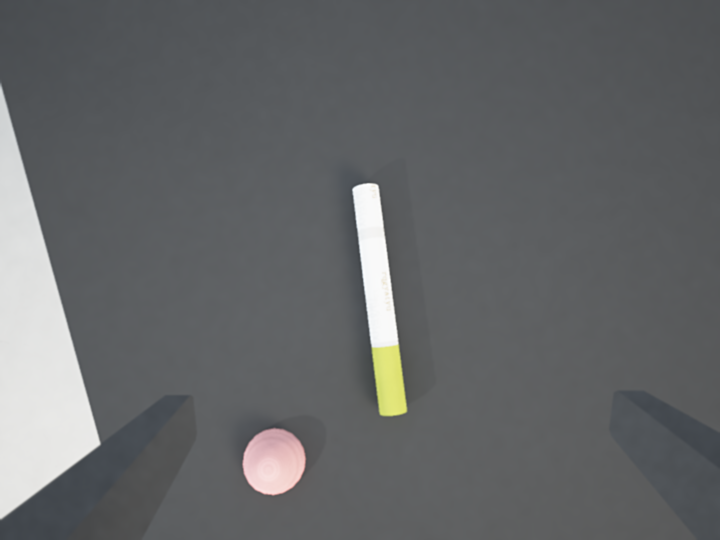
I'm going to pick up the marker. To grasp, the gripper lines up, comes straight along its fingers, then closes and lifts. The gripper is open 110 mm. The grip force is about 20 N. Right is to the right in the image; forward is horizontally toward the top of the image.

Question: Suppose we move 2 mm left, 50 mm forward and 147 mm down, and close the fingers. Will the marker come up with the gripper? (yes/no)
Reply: no
